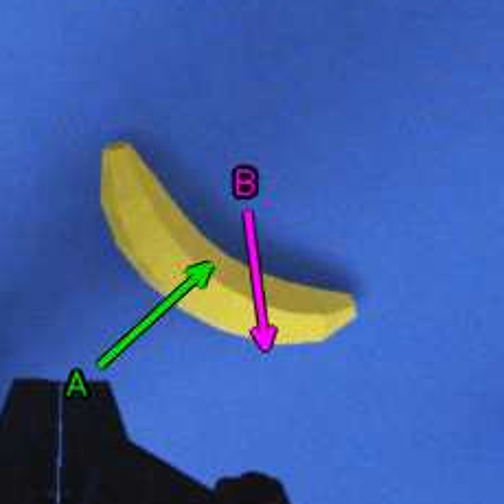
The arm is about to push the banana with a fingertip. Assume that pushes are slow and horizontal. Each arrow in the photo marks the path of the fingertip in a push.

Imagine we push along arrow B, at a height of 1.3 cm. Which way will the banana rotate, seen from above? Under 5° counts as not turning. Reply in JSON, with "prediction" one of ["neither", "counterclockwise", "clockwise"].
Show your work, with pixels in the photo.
The push goes from [247, 212] to [265, 347].
In the photo, it goes mostly down.
The center of mass is at [212, 271].
The push's line passes right of the center of mass.
Pushing down, right of the center of mass, turns it clockwise.
Answer: {"prediction": "clockwise"}
